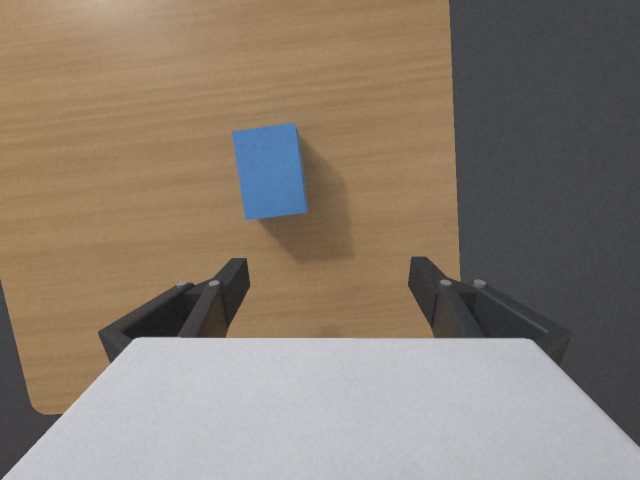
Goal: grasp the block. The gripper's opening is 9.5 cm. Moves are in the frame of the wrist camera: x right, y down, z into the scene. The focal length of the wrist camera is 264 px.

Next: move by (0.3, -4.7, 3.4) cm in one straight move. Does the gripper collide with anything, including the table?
Yes.

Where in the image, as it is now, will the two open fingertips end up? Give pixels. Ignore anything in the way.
(265, 201) and (397, 199)
